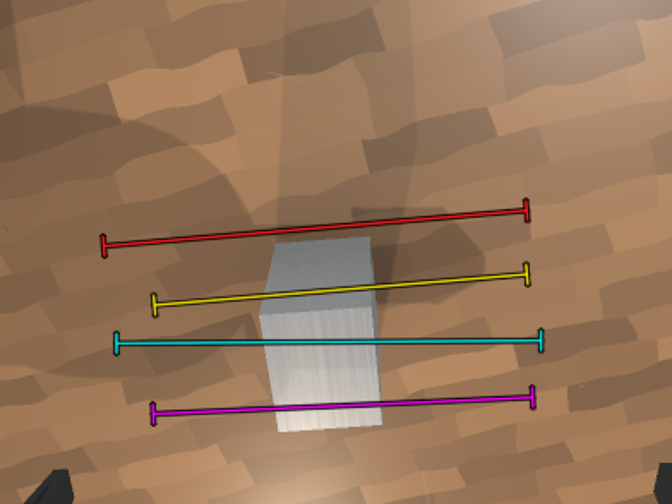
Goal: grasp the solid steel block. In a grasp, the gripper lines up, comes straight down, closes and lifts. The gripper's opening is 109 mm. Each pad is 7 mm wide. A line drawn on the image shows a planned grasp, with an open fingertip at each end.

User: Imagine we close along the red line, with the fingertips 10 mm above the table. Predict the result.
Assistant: The fingers miss it, and close on air.
